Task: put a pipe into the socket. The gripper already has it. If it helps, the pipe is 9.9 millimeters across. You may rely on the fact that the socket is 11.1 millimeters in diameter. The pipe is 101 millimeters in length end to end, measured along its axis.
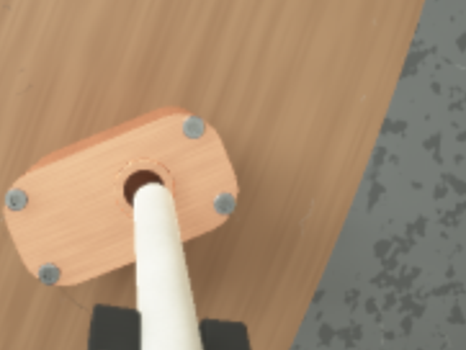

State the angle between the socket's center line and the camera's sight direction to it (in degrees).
9.0°

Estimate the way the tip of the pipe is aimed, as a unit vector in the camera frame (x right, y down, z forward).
[-0.02, -0.18, 0.98]

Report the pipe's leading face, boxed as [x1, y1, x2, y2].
[133, 183, 173, 220]

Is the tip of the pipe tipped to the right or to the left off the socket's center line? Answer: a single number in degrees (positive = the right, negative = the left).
-0.9

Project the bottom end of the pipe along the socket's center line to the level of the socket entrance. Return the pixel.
x=152, y=196

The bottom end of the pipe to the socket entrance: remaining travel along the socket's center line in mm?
Unclear when looking along the axis: roughly 4 to 24 mm. A look from the side would settle it.

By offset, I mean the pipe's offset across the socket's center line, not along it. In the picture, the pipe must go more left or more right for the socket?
More left

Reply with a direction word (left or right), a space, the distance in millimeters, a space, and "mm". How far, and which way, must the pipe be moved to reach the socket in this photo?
left 2.2 mm

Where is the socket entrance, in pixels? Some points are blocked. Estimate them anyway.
x=144, y=190

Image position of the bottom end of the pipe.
x=153, y=202

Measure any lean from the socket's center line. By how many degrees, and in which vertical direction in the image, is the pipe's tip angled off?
9.7° up

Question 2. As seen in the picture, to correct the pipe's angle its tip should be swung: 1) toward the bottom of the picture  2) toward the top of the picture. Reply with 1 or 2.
1

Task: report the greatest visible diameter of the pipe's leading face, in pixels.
39 px

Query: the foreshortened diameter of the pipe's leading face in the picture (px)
37 px

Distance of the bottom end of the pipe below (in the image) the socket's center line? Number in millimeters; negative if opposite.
1.5

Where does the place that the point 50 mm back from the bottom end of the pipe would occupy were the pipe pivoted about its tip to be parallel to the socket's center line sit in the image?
x=160, y=250
